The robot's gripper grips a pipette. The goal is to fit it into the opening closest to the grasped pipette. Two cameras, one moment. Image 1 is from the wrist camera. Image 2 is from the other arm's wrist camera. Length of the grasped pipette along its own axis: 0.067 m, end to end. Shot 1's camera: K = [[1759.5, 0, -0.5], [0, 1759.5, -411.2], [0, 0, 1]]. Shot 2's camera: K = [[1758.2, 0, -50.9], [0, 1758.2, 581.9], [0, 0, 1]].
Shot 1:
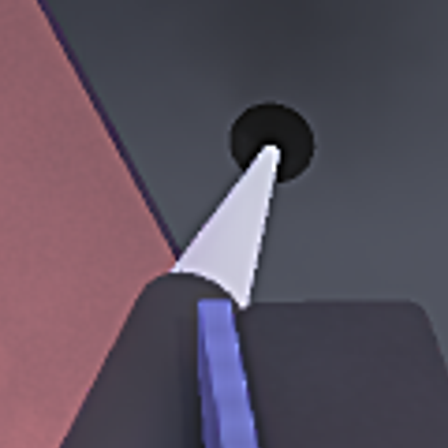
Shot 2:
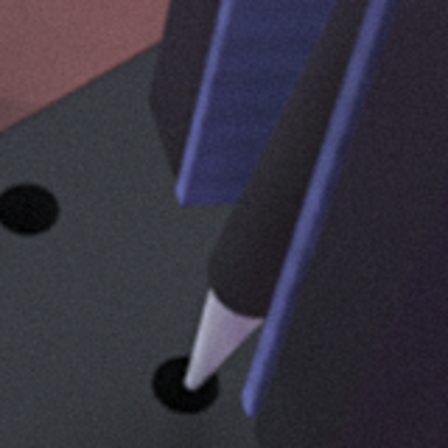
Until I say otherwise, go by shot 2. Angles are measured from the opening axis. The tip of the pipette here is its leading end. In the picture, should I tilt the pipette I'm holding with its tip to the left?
No

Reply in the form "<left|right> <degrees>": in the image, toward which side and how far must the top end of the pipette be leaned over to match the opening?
left 7

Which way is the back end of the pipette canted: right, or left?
It's canted right.

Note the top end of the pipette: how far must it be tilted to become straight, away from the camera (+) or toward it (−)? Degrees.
9°

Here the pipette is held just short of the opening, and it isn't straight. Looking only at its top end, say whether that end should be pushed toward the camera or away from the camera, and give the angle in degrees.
Away from the camera, 9°

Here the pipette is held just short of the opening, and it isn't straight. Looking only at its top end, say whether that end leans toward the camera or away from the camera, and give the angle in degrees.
Toward the camera, 9°
